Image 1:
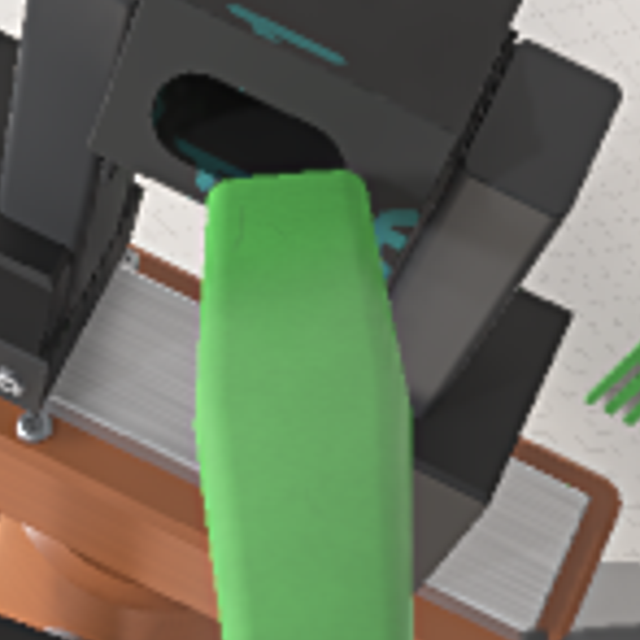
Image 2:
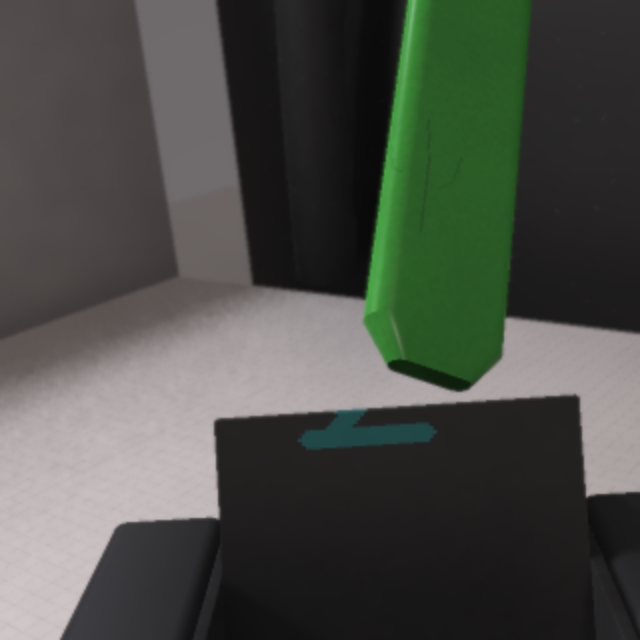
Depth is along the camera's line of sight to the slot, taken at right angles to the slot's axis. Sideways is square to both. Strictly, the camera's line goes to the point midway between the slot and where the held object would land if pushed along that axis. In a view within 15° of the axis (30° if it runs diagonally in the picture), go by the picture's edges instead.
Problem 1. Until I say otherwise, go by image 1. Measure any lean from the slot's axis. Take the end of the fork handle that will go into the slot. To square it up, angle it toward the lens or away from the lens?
Toward the lens

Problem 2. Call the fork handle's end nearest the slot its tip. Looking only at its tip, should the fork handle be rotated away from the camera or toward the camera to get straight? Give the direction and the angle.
Toward the camera, 20.6°

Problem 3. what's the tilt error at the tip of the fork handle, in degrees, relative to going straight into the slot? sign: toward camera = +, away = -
-20.6°

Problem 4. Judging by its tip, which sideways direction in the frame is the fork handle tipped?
Left

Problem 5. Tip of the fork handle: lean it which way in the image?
Right

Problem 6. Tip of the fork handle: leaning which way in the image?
Left

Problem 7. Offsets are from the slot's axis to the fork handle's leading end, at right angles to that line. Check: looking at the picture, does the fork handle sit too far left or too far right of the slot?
Too far right

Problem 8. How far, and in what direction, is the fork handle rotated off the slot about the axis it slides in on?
27.5 degrees counterclockwise

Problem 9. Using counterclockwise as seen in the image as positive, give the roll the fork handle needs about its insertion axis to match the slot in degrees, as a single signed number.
-27.5
